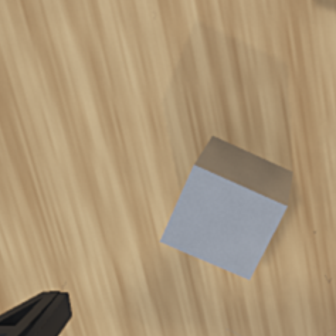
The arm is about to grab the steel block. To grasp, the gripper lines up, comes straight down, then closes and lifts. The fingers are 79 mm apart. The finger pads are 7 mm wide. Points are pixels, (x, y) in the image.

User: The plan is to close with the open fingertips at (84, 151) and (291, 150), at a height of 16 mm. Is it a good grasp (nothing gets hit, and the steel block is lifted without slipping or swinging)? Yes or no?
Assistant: No
